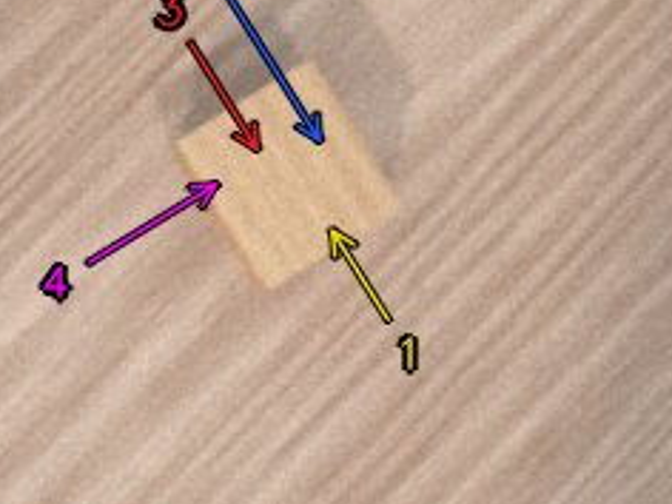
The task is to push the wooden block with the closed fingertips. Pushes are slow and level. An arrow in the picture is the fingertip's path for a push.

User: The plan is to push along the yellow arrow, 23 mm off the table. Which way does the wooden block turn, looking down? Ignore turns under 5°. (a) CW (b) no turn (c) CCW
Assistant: b
